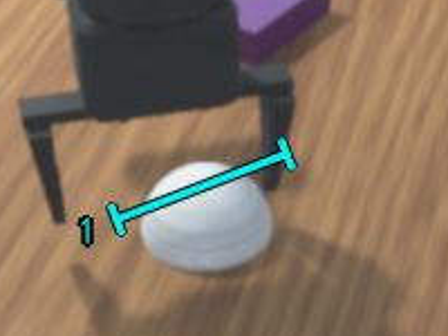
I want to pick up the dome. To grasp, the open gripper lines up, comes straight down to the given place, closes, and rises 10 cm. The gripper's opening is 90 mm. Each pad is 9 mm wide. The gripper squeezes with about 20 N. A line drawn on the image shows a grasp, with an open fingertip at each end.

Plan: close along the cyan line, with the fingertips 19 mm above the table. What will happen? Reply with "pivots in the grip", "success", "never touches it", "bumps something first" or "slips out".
slips out
